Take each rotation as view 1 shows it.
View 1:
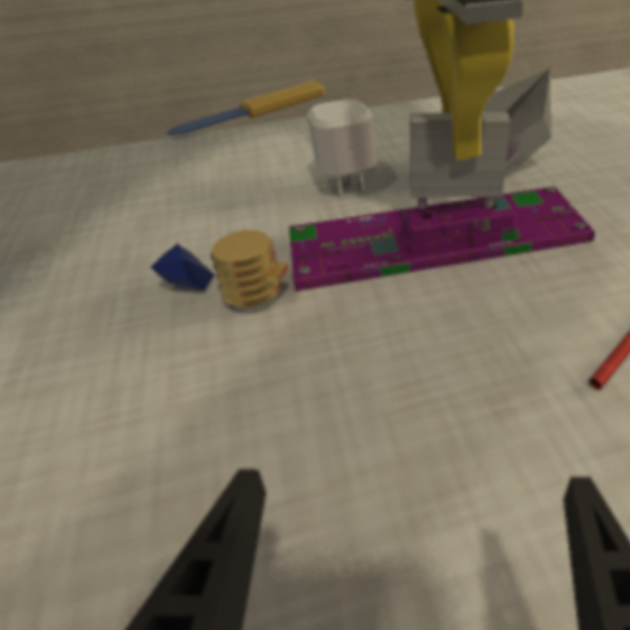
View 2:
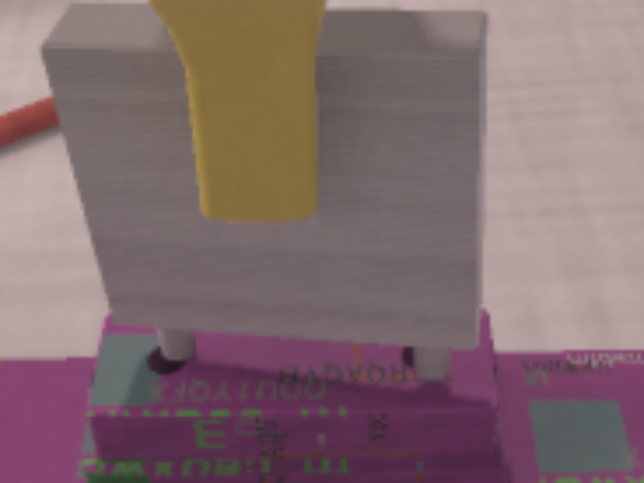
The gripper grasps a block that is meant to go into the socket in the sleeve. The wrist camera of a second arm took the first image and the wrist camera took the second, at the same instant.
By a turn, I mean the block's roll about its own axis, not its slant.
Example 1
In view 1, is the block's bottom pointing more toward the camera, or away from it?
away
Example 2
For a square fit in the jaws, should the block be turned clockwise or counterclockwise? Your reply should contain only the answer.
counterclockwise
